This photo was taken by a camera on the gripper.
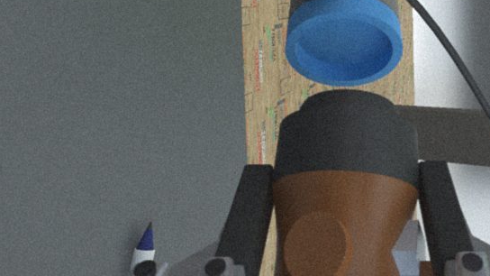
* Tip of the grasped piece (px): x=349, y=110
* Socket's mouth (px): x=344, y=52
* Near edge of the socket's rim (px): x=343, y=19
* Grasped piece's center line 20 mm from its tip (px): x=346, y=174
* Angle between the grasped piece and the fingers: 36 deg
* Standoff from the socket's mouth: 20 mm
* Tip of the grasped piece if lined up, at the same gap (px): x=344, y=102
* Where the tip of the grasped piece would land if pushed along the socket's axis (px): x=348, y=60
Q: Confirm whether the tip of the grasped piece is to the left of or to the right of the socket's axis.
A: Right
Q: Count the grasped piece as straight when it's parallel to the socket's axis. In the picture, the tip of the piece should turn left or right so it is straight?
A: left
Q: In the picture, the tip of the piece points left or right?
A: right
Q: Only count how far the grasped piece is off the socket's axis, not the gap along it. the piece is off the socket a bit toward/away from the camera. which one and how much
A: away, 4 mm
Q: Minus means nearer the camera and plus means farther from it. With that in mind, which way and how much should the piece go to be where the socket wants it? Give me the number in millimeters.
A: -4 mm
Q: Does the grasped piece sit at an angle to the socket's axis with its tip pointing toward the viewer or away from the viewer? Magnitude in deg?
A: 9 deg toward
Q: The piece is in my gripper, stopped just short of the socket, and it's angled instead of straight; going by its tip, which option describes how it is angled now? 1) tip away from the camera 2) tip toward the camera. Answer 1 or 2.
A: 2
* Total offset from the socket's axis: 5 mm
